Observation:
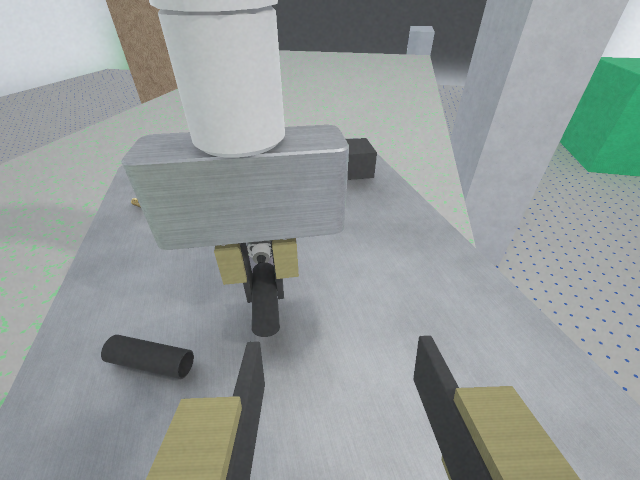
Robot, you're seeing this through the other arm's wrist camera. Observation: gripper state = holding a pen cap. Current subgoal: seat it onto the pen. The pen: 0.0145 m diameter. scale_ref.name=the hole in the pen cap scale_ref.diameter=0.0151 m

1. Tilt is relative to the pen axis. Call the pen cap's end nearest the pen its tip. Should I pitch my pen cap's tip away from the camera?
No.
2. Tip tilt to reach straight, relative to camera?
2° toward the camera.
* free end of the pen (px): [261, 263]
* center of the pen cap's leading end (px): [264, 270]
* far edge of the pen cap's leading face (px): [264, 279]
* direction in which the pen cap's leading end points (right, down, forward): [-0.16, -0.60, 0.79]
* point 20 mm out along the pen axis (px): [261, 283]
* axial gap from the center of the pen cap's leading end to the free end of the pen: 7.5 mm
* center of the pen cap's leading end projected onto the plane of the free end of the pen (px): [264, 263]
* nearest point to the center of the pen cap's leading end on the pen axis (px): [261, 270]
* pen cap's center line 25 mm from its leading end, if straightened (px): [264, 296]
